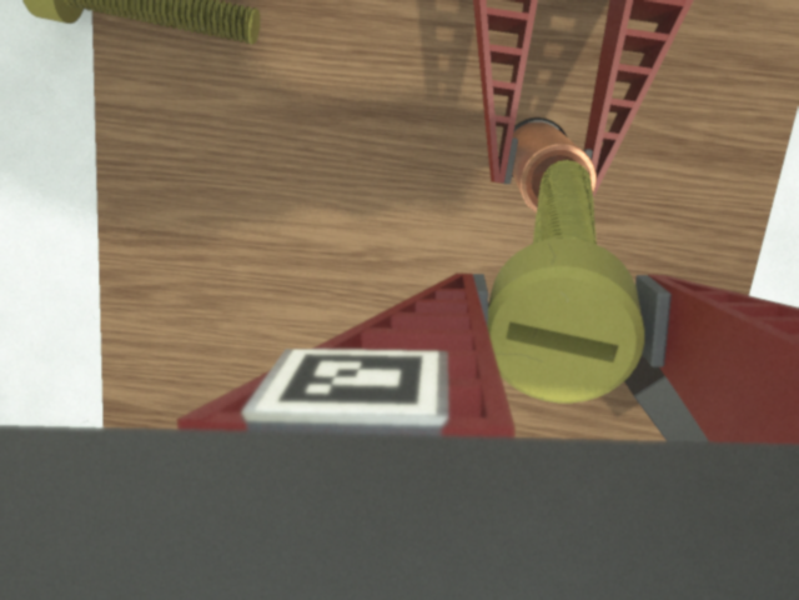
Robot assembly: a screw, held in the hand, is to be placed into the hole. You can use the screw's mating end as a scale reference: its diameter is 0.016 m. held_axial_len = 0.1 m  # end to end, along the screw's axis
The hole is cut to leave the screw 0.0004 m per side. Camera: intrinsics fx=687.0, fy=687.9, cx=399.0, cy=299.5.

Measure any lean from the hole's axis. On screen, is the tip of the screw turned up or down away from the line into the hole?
up

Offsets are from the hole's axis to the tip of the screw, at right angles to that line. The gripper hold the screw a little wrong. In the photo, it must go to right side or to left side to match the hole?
Left side

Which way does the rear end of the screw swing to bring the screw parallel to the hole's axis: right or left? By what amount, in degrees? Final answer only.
right, 9°

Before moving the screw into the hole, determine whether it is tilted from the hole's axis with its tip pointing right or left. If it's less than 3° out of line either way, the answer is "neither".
right
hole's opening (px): [558, 182]
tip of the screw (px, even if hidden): [565, 184]
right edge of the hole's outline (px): [584, 182]
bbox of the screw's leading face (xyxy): [542, 161, 589, 205]
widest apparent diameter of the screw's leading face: 47 px
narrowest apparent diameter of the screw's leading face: 43 px
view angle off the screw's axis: 17°

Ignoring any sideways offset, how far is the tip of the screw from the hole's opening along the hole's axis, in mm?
Unclear when looking along the axis: probably 0 to 16 mm. A look from the side would help.
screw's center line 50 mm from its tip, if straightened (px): [598, 224]
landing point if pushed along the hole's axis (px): [564, 182]
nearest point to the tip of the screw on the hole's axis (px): [559, 183]
